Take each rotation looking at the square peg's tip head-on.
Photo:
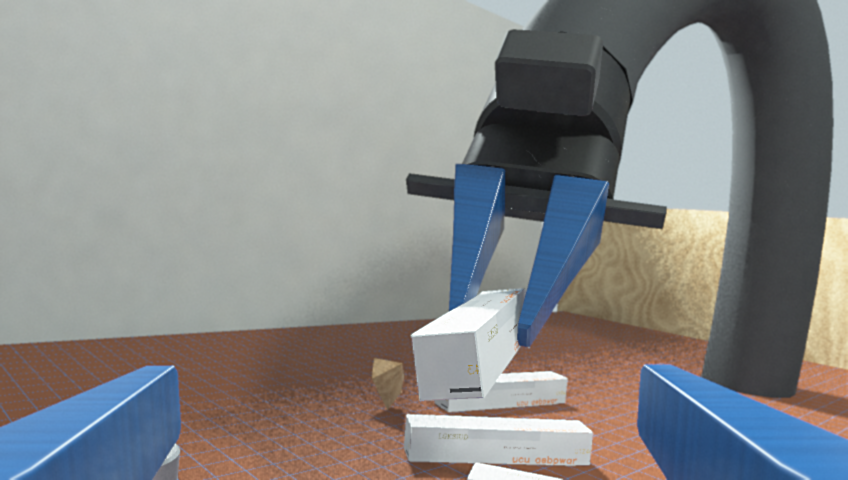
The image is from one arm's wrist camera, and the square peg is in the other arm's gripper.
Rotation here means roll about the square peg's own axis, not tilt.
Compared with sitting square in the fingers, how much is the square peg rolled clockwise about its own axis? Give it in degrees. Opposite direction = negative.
-15
